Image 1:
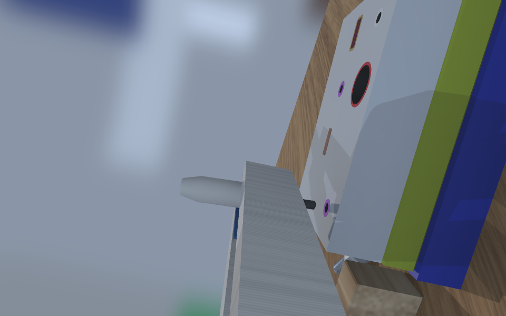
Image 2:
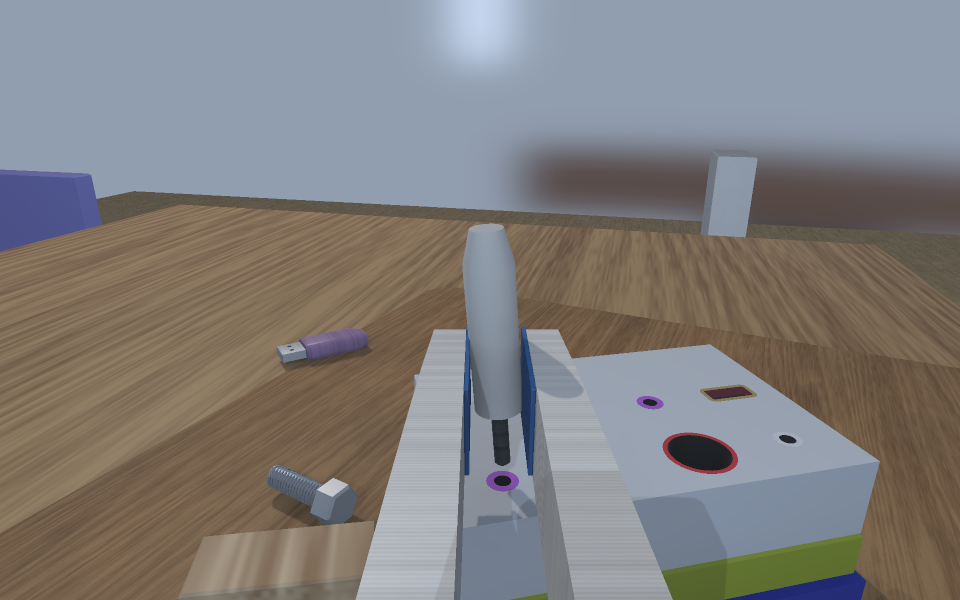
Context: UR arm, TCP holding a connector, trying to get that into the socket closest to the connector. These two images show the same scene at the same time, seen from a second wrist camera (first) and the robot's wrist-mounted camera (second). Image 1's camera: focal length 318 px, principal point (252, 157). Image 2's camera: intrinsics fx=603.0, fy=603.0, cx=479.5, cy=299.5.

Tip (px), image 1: (314, 205)
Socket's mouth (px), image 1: (326, 207)
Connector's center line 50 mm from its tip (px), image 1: (188, 187)
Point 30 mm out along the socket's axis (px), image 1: (252, 191)
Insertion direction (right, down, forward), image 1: [0.97, 0.22, 0.05]
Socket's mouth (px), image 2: (502, 480)
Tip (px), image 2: (502, 462)
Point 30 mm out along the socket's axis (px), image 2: (504, 358)
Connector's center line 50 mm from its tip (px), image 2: (487, 242)
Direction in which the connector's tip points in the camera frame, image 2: [0.07, 0.93, 0.36]
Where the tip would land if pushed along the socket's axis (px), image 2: (502, 480)
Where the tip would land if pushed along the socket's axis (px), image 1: (326, 207)
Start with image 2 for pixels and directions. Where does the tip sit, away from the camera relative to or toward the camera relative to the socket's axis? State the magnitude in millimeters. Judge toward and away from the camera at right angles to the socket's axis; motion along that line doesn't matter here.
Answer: Away, 0.1 mm
